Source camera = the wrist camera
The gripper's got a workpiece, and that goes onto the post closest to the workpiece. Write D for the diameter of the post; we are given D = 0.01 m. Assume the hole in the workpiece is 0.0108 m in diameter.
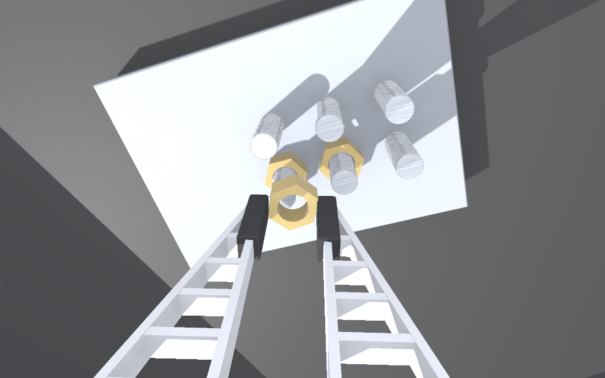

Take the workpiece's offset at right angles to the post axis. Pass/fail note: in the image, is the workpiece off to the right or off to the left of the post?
Off to the right
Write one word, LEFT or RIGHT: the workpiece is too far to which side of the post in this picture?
RIGHT
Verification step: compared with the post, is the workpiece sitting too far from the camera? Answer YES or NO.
NO
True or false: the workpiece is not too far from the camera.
True
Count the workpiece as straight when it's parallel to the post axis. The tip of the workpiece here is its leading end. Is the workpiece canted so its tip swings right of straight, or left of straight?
Left
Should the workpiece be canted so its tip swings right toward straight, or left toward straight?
Right
